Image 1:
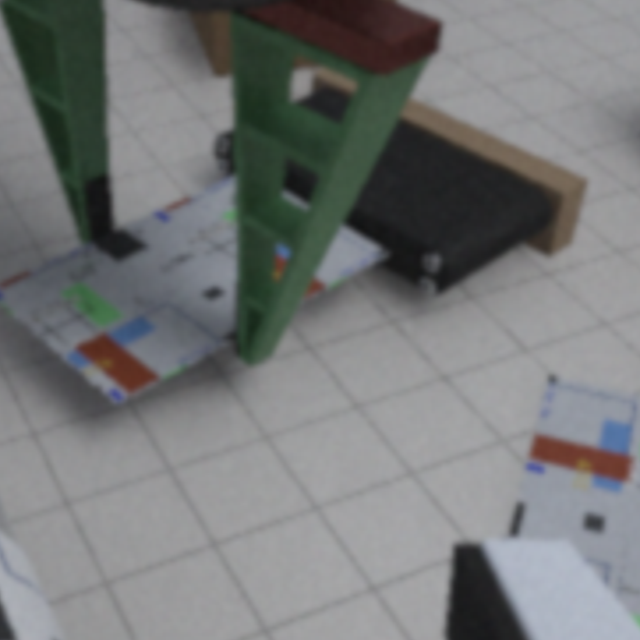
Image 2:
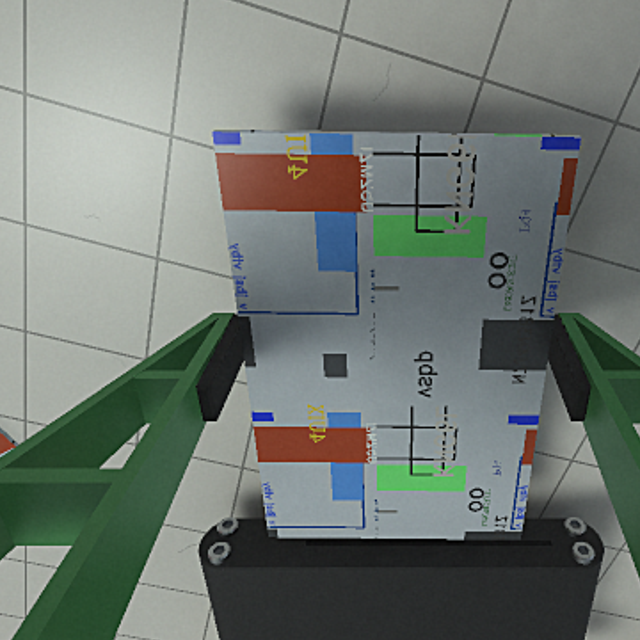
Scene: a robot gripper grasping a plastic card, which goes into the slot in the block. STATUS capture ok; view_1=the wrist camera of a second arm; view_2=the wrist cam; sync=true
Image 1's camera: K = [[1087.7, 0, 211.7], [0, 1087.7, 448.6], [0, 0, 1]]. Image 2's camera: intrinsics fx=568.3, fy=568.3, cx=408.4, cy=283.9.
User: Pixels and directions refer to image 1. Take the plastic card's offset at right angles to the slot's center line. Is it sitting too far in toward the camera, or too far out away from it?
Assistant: Too far in toward the camera
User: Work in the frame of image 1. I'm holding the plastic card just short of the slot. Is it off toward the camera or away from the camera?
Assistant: It's off toward the camera.
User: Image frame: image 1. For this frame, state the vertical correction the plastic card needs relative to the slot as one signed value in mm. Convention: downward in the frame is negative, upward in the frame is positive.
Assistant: +3.6 mm
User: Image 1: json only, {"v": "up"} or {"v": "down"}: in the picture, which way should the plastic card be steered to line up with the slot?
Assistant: {"v": "up"}
